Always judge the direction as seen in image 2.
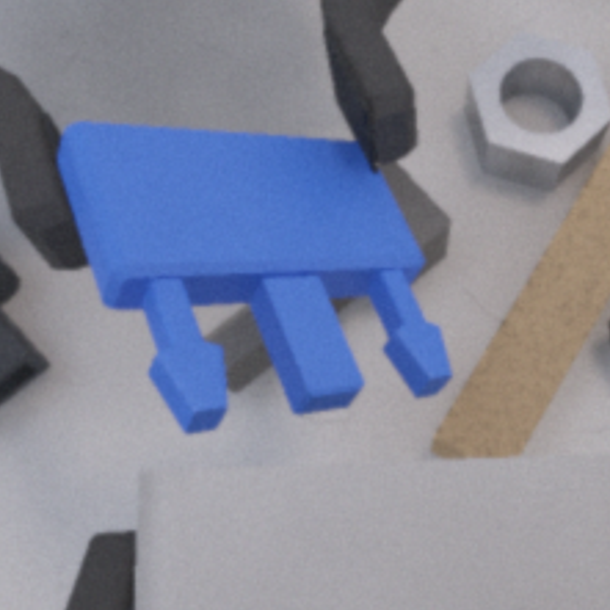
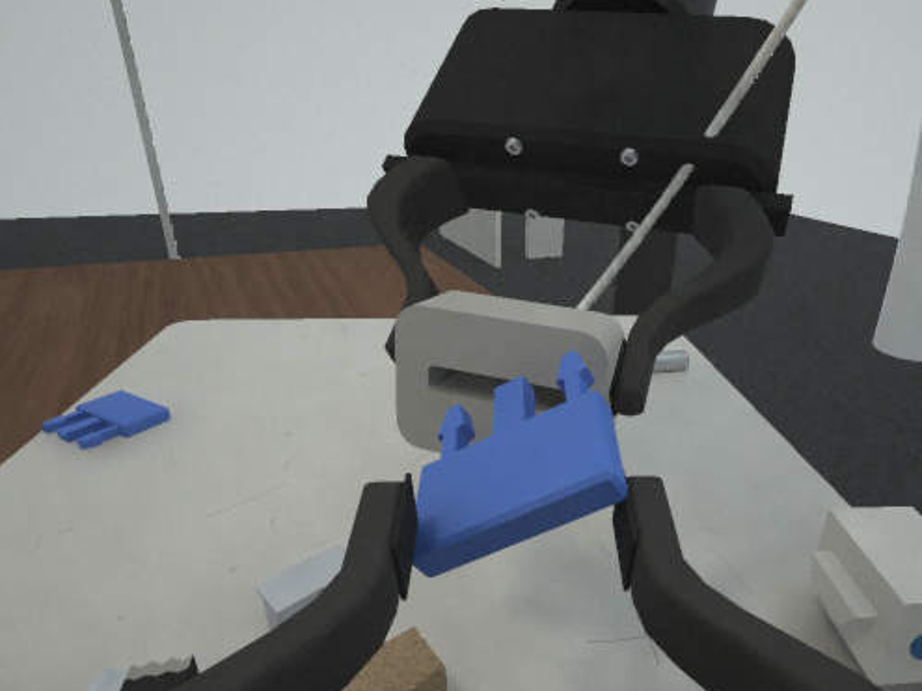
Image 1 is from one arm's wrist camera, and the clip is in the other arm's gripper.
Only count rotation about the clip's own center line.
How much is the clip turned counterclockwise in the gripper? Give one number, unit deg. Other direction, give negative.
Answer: +30
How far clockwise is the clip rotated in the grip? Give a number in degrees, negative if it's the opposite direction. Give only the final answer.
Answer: -30
